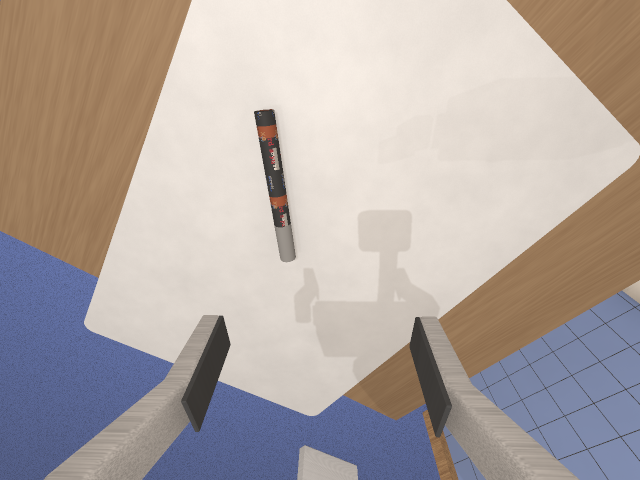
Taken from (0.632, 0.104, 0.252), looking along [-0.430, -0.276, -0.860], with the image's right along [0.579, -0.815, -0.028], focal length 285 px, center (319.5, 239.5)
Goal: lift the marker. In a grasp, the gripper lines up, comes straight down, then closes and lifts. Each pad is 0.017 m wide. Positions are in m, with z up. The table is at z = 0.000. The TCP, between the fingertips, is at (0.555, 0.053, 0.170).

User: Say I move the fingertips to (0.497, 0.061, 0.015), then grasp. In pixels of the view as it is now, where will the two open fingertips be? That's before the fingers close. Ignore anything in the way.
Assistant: (243, 234) and (322, 234)

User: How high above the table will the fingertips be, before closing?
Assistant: 0.015 m

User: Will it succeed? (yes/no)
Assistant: no
